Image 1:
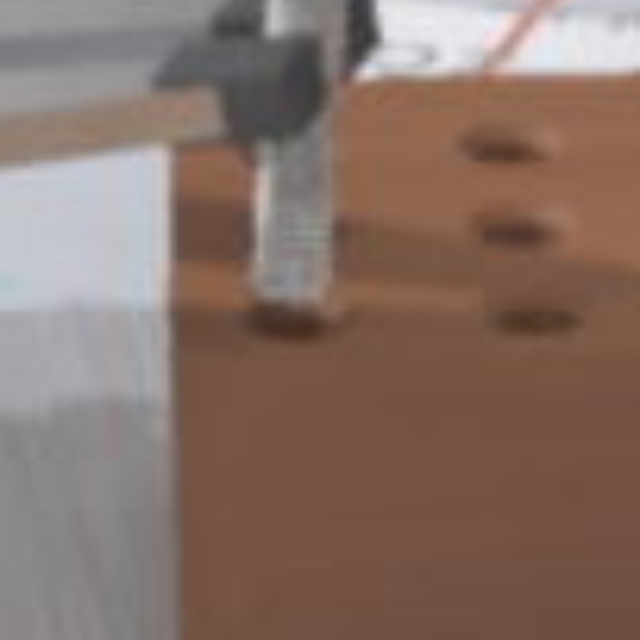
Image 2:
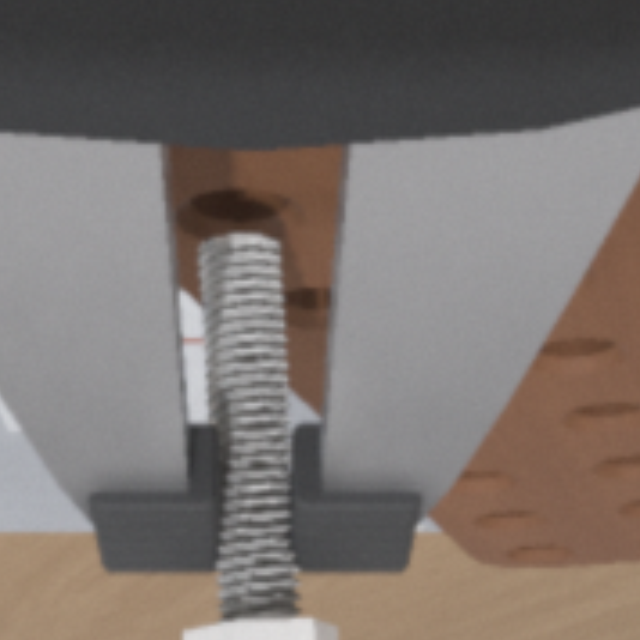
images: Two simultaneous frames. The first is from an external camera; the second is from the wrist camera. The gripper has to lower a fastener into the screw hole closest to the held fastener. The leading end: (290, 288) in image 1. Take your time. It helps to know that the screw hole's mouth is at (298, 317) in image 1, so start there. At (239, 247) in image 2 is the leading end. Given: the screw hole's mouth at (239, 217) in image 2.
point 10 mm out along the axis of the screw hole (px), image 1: (296, 231)
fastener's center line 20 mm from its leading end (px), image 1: (300, 111)
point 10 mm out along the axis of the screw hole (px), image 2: (239, 318)
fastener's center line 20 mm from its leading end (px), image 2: (251, 455)
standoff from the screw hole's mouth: 3 mm
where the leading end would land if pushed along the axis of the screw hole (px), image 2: (239, 214)
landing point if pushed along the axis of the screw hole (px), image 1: (291, 316)
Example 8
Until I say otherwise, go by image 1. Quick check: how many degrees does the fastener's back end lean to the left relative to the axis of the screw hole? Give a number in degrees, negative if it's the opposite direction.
-4
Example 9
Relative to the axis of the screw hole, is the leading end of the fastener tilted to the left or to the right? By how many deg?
4 degrees left
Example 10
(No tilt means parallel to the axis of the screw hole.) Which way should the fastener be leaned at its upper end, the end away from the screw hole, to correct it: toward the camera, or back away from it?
Toward the camera
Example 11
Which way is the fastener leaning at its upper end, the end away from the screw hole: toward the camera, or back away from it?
Back away from it
